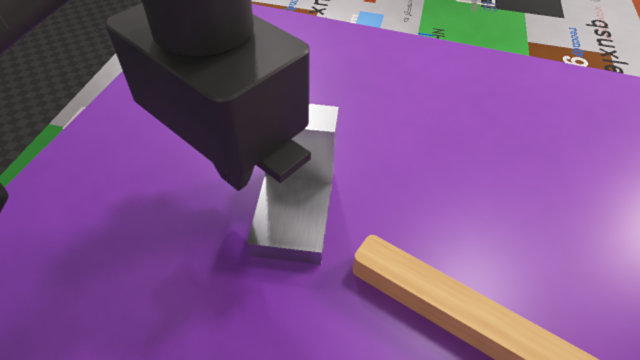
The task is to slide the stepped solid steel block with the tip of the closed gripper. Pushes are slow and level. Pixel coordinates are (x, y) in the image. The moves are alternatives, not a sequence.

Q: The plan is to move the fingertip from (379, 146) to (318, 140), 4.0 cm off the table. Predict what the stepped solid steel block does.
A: It slides, and turns counterclockwise by about 25° (seen from above).

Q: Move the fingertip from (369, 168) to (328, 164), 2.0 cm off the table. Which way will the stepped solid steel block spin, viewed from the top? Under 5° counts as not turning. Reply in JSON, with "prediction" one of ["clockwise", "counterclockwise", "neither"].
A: {"prediction": "counterclockwise"}
